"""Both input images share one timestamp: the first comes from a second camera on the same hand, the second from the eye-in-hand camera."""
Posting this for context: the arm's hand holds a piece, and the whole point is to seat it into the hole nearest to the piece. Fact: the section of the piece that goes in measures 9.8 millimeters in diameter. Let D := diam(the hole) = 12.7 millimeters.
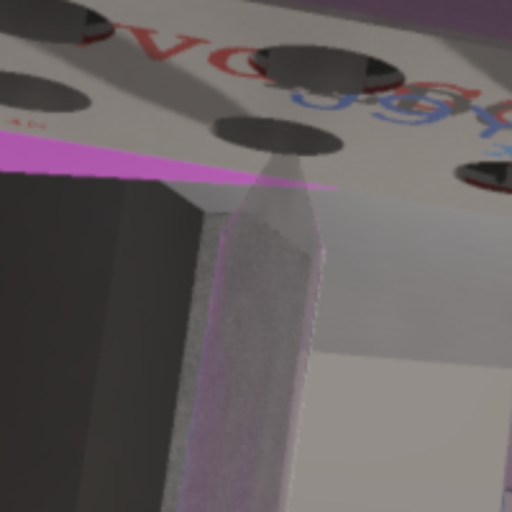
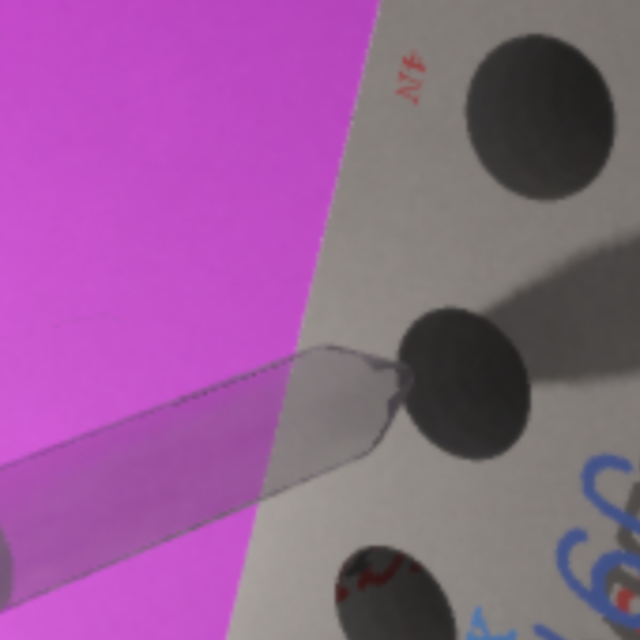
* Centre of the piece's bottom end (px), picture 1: (286, 155)
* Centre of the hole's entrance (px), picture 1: (275, 136)
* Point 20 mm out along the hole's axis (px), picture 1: (245, 351)
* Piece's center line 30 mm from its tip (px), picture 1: (239, 466)
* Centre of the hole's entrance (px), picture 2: (461, 384)
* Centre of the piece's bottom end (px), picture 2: (400, 376)
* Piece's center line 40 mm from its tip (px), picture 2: (69, 510)
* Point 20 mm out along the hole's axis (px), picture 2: (283, 443)
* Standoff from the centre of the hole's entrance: 0 mm
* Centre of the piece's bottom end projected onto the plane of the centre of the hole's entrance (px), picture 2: (403, 375)
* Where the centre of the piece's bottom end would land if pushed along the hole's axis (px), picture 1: (286, 152)
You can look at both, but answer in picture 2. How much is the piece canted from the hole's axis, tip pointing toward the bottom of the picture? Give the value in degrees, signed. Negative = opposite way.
-2.7
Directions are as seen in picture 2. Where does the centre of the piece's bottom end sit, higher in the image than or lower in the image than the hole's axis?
Higher
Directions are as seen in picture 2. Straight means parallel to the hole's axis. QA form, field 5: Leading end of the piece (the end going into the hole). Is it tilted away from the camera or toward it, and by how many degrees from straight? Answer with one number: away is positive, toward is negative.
5.0°
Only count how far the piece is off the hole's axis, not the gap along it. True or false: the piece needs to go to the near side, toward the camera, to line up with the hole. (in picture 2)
True
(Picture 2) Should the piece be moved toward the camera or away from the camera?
toward the camera
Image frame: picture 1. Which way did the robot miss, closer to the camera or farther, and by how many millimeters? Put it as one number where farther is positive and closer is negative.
+6 mm
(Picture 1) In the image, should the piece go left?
Yes
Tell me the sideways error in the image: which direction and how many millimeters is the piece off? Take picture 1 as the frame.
Right, 1 mm
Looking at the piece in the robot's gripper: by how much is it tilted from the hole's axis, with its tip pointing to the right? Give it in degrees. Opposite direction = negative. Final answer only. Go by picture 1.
0.6
